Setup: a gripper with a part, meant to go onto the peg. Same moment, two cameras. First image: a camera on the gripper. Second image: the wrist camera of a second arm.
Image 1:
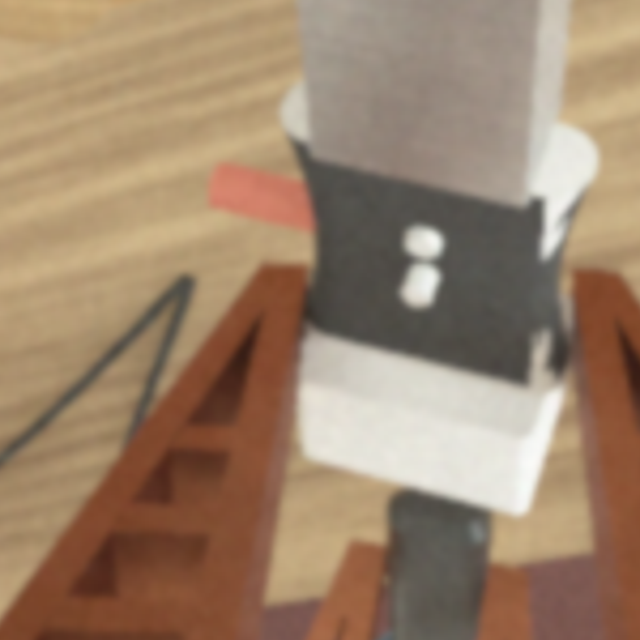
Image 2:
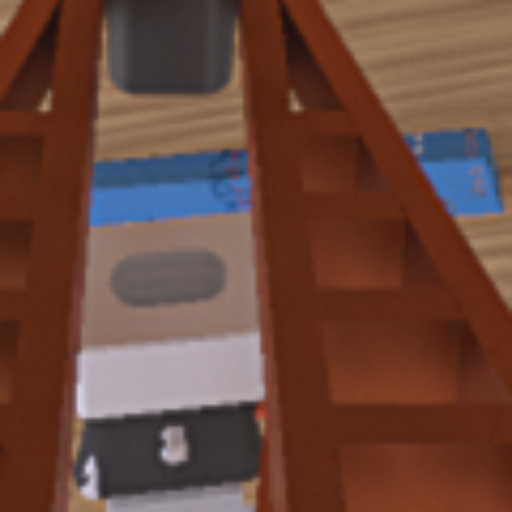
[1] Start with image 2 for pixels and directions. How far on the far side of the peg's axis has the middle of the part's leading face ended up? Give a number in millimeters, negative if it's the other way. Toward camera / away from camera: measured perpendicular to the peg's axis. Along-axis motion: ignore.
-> -4.3
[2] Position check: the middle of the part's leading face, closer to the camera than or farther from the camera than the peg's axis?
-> Closer
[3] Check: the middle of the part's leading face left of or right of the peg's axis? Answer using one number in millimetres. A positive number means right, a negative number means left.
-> -0.2
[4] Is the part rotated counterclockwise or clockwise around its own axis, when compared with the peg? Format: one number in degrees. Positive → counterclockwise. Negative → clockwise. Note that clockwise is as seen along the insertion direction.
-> -7
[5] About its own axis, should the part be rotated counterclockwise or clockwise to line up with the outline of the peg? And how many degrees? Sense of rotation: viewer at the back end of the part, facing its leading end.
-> 7° counterclockwise
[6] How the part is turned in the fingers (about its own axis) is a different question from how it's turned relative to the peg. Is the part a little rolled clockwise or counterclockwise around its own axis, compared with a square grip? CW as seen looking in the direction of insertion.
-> Clockwise
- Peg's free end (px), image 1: [439, 507]
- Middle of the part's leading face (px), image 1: [435, 417]
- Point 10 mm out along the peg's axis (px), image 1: [440, 456]
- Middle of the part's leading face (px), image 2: [168, 277]
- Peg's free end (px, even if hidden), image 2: [170, 82]
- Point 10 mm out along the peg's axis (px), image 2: [170, 154]
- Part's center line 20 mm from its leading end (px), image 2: [170, 388]
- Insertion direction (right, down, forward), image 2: [0.00, -0.73, -0.68]
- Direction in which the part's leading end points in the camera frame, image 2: [-0.01, -0.73, -0.68]
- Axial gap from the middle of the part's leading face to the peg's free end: 23.4 mm
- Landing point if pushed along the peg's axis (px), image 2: [168, 119]
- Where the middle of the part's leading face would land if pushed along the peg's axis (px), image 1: [433, 545]
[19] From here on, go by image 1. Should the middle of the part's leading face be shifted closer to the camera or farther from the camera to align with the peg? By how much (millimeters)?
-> 4.3 mm farther
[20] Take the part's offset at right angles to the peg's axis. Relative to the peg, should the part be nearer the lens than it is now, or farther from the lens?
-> Farther
